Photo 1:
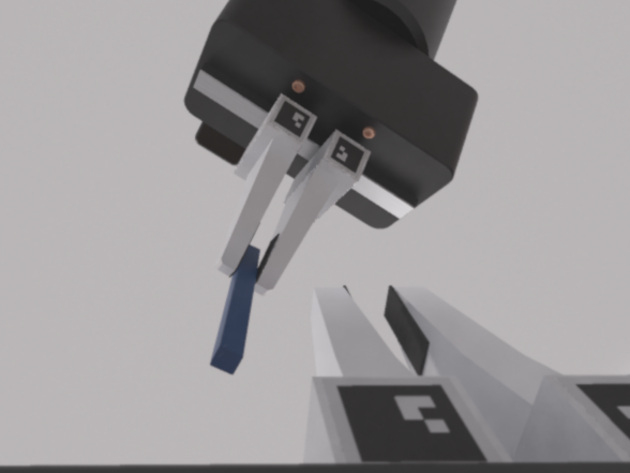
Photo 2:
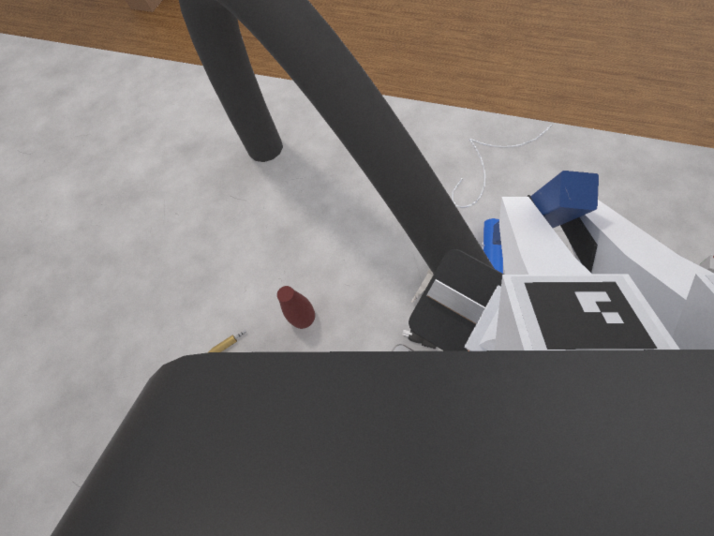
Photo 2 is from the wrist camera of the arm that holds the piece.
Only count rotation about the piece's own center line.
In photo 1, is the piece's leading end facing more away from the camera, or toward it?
toward
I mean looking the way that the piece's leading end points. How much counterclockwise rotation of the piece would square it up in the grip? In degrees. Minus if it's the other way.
+6
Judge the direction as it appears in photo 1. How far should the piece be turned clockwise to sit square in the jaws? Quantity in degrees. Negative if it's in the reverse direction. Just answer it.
+6
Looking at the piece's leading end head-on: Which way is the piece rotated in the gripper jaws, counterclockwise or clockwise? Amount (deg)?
6° counterclockwise
